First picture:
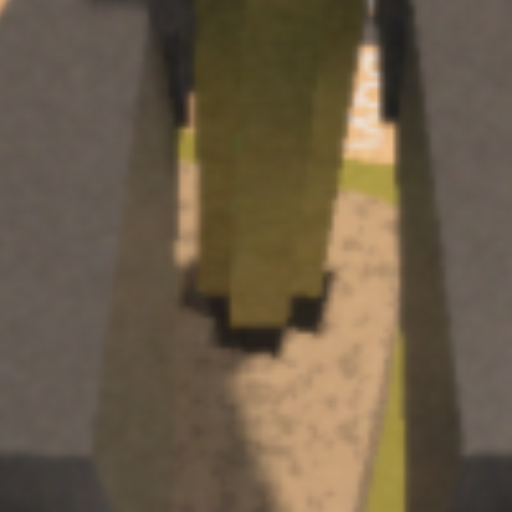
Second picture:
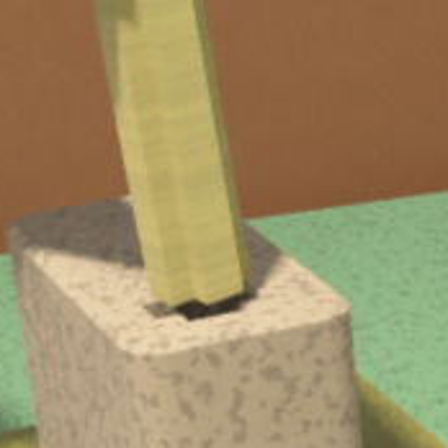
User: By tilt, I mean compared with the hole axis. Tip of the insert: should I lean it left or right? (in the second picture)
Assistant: Left.
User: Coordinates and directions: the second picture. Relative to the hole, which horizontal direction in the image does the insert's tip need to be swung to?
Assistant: Left
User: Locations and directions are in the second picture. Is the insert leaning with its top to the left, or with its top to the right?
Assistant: Top to the left
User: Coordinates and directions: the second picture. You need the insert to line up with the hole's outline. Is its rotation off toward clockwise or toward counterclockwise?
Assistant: It's off toward counterclockwise.
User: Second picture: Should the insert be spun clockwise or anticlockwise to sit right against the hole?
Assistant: clockwise
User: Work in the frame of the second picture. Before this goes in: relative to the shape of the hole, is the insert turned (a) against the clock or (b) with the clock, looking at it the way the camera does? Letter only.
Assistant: a
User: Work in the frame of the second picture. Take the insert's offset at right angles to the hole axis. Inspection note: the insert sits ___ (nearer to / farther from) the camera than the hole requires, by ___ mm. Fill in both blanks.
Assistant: Nearer to, 1 mm
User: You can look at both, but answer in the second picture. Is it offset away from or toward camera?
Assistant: Toward
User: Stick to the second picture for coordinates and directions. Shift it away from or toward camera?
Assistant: Away
